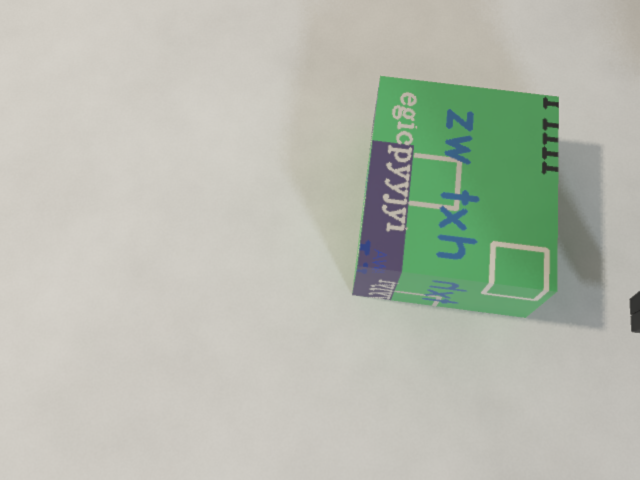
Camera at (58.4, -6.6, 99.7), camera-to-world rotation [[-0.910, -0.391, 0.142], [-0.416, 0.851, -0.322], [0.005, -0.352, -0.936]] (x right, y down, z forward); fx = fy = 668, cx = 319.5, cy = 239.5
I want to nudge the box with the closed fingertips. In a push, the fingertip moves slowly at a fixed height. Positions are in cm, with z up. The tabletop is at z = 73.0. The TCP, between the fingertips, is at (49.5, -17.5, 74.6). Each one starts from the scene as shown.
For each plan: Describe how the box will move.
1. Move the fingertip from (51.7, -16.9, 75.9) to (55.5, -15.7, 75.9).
It slides, and turns clockwise by about 20° (seen from above).
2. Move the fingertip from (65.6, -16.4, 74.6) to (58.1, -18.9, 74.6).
It slides along with almost no turn.
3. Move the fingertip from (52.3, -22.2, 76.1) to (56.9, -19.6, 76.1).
It slides along with almost no turn.
